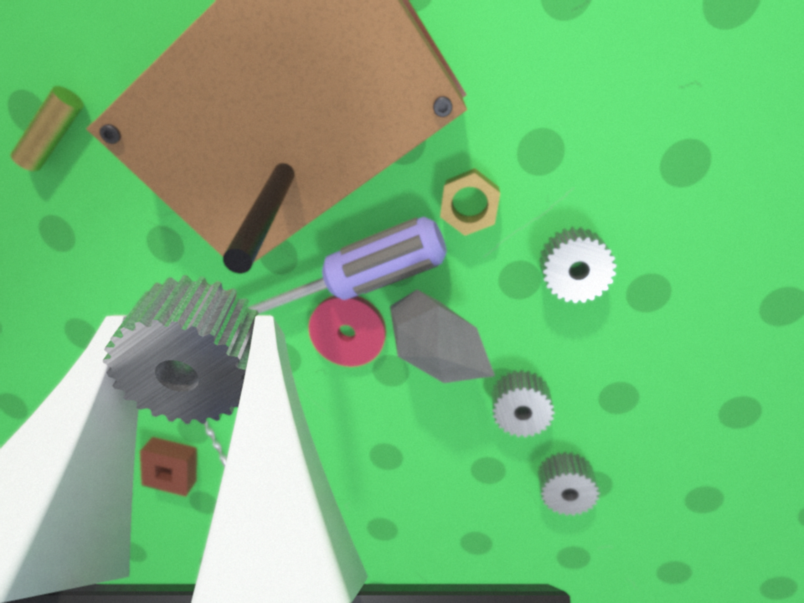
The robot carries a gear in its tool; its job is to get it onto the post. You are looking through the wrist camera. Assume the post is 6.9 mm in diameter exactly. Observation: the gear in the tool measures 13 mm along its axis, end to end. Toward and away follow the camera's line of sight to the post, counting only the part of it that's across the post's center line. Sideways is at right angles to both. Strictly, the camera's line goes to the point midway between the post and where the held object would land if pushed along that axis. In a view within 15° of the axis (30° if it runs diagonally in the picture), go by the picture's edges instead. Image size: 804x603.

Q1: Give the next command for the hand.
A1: It's lined up and straight, so push it straight on.
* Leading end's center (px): [202, 328]
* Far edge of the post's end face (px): [231, 271]
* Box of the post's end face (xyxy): [222, 248, 252, 273]
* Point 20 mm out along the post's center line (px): [210, 311]
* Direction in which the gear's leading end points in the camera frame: [0.00, -0.57, 0.82]
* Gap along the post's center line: 25 mm
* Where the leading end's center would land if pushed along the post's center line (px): [237, 262]
